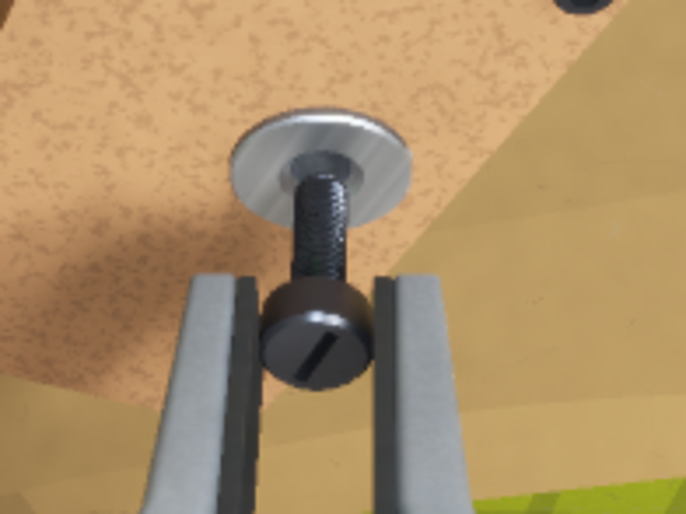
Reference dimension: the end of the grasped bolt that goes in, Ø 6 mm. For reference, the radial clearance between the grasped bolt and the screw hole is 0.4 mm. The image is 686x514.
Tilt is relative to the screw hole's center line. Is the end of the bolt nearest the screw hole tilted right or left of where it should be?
right
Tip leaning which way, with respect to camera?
Away from the camera.
